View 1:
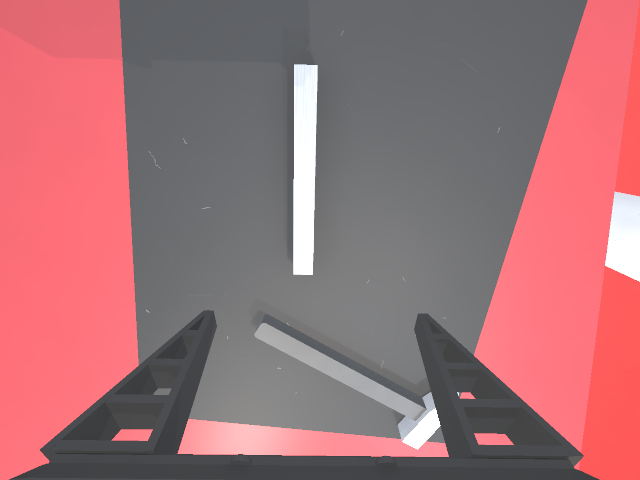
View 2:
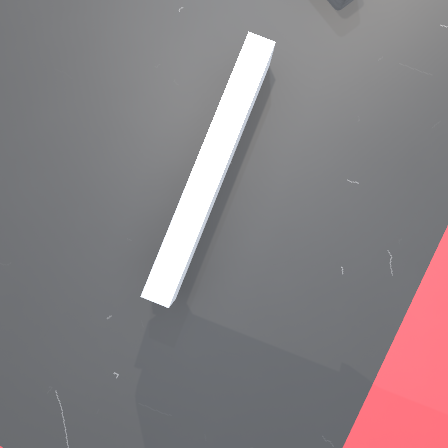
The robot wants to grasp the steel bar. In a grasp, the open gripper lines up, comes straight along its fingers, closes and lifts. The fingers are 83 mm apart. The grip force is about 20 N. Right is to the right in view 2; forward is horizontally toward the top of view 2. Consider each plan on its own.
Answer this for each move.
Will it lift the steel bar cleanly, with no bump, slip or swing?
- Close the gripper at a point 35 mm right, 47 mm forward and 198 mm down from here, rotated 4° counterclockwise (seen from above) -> No.
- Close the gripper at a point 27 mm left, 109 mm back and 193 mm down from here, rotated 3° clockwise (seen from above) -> No.
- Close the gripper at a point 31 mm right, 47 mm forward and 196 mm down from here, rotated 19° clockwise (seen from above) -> No.
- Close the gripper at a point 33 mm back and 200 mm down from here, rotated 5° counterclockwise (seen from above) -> Yes.
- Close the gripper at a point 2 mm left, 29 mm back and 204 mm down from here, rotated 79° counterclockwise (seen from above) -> No.
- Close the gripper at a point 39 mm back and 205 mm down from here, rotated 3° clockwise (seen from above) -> Yes.
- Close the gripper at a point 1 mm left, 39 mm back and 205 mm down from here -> Yes.
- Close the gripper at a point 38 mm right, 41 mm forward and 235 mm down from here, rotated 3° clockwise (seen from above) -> No.
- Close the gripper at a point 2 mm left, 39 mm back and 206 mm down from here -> Yes.
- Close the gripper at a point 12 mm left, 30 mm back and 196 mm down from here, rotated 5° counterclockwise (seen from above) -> Yes.
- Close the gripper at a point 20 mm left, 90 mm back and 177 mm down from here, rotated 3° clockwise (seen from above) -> No.
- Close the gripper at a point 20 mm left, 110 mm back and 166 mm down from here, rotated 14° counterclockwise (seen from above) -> No.
